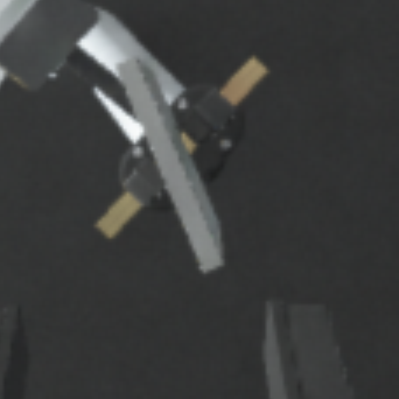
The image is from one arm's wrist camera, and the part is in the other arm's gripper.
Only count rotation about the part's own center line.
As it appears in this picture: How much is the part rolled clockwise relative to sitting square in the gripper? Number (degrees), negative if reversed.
24
